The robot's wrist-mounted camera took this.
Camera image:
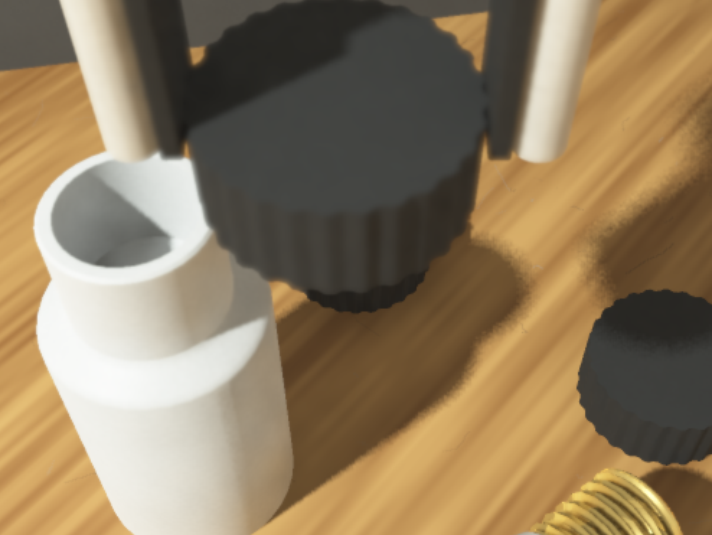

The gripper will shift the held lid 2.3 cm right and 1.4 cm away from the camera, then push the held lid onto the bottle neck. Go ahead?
Not yet. That move goes the wrong way. Tilt the held lid's top 3° away from the camera, pivoting on its bottom. Move the held lid 2.3 cm left and 1.4 cm away from the camera. Then slide it straight on.
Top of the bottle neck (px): (126, 209)
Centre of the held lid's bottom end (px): (338, 180)
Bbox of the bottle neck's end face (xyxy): [37, 147, 214, 278]
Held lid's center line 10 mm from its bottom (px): (335, 110)
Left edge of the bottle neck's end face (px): (37, 223)
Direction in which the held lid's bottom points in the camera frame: [0.00, 0.56, 0.83]
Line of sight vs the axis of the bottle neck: 44°
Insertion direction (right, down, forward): [0.01, 0.60, 0.80]
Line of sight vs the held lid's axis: 41°

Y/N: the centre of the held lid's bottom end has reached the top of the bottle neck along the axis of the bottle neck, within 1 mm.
No
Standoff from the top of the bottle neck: 1.4 cm
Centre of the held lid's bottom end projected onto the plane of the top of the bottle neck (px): (341, 264)
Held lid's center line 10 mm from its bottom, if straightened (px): (335, 106)
